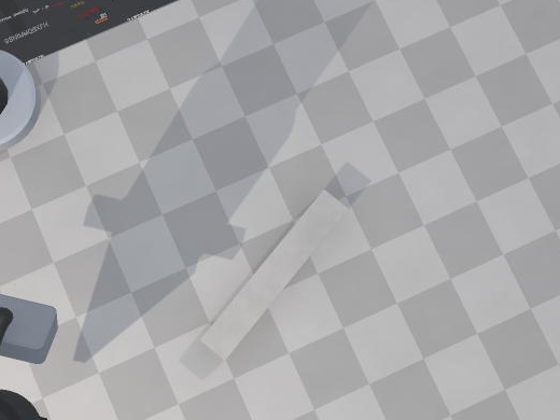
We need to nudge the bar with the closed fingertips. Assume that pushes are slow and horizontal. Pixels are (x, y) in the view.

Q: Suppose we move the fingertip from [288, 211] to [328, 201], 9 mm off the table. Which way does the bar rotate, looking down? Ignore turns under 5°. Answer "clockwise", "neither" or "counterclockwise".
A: clockwise

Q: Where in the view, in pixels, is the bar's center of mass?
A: [274, 274]

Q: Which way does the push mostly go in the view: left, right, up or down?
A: right
